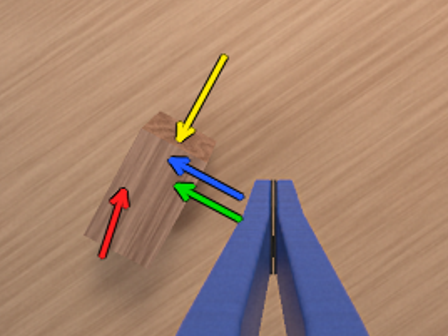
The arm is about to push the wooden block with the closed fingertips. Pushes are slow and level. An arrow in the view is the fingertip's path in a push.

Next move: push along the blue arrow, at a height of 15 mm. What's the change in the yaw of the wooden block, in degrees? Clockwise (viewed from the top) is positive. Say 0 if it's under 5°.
-35
